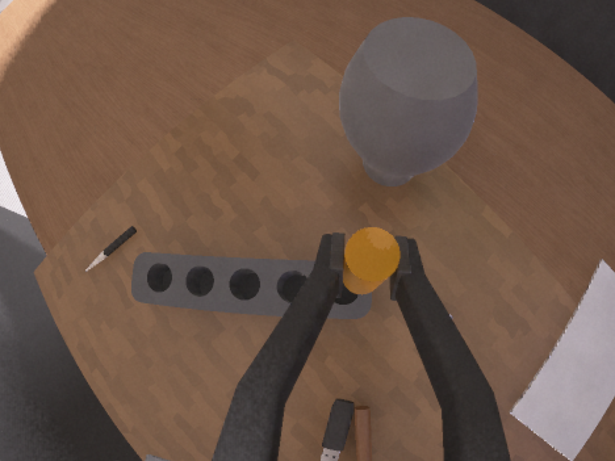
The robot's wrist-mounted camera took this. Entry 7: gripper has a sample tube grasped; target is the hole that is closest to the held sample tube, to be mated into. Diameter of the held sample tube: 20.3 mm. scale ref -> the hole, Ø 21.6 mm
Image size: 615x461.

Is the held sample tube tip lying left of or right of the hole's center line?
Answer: right

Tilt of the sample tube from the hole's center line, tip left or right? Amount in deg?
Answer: left, 1°

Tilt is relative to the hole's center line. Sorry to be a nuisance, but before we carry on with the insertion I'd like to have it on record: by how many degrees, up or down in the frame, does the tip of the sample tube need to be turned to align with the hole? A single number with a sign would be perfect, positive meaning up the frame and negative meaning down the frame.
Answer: +2°

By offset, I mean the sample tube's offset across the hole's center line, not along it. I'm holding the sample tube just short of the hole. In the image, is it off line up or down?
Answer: up

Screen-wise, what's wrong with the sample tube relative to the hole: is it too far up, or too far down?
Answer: It's too far up on the screen.
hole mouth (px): (343,288)
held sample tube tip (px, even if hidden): (361,275)
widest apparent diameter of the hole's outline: 33 px
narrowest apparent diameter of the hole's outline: 33 px
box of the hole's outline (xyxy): [326, 272, 359, 304]
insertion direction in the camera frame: [0.03, 0.28, 0.96]
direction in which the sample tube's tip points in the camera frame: [0.02, 0.31, 0.95]

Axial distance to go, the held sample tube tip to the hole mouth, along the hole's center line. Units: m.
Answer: Unclear when looking along the axis: probably 0.036 to 0.059 m. A look from the side would help.
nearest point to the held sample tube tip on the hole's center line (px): (344,281)
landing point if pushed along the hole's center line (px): (356,283)
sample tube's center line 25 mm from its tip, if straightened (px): (364,269)
